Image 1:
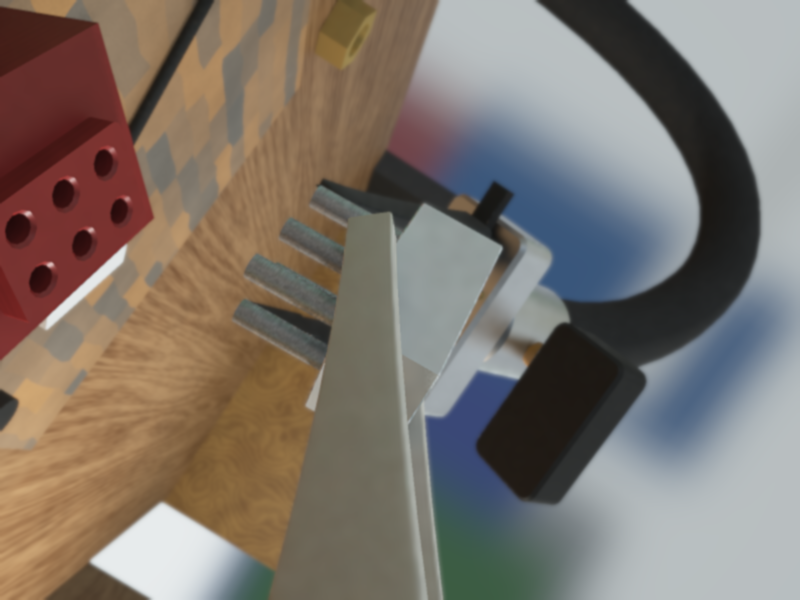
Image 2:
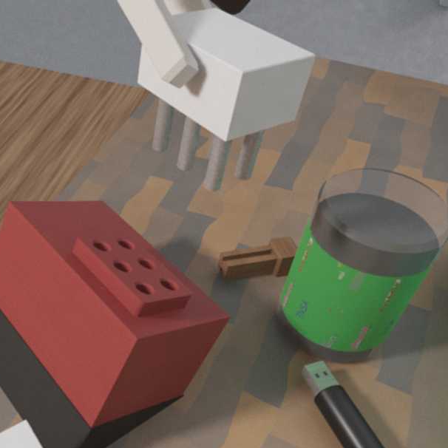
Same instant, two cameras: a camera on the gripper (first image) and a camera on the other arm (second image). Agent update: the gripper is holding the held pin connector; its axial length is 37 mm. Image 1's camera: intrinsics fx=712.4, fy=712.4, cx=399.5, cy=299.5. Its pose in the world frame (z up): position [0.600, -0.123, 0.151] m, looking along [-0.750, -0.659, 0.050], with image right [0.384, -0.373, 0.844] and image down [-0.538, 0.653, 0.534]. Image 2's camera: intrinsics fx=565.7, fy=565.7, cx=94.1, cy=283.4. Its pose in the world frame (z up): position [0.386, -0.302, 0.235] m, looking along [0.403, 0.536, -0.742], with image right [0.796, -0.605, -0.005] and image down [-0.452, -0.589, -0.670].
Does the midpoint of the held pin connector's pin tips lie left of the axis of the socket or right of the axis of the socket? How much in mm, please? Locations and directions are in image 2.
Right, 4.5 mm
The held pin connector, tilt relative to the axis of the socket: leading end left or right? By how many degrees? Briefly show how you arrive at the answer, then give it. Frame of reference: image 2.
Leading end at [200, 161]
30 mm back along its center line: [222, 61]
If it were straight, that would be at [248, 62]
The difference has a component of 24.5 px left
At about 3.74 px/mm, that's 24.5 / 3.74 = 6.6 mm
Its rear end leans asin(6.6 / 30) = 13° that way, so its leading end points right
=> Right, 13 deg
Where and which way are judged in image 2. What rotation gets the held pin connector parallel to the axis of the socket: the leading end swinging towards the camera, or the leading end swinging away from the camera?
Towards
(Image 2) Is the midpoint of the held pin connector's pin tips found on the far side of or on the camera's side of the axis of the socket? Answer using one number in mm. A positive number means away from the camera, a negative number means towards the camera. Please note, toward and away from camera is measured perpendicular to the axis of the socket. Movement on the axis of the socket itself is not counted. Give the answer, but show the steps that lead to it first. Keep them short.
Image 2: leading end at [200, 161], socket at [134, 264]
Image 1: leading end at [278, 251], socket at [75, 219]
Let g be the gap along the axis, d the offset away from image 2's camera, and s the offset to the right in image 2
s ≈ 4.5 mm
In image 2 it looks 36.2 mm out along the axis: 0.89 g + 0.45 d - 0.01 s = 36.2
In image 1 it looks 34.7 mm out along the axis: 0.76 g - 0.64 d + 0.11 s = 34.7
Solving: g = 42.3 mm, d = -3.2 mm
=> -3.2
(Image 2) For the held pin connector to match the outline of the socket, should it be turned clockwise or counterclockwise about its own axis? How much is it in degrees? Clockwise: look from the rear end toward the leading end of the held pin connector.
Counterclockwise, 2 deg
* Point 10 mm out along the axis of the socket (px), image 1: [117, 230]
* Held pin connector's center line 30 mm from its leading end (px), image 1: [417, 329]
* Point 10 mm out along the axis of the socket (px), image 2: [146, 240]
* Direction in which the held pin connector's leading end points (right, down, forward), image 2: [-0.06, 0.73, 0.68]
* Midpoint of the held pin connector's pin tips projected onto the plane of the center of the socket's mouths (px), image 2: [144, 274]
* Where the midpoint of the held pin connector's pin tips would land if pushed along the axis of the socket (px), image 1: [93, 204]
